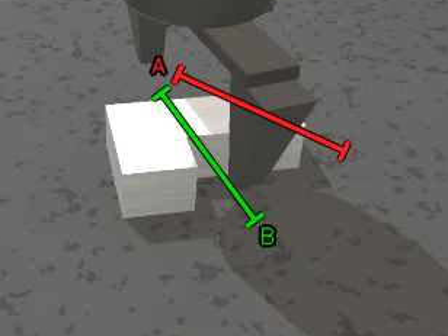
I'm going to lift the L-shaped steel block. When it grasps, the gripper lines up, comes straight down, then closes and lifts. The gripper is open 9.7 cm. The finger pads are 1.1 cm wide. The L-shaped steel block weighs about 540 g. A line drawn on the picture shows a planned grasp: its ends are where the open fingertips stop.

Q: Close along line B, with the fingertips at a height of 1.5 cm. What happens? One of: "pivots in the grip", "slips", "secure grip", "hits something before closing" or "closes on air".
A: secure grip
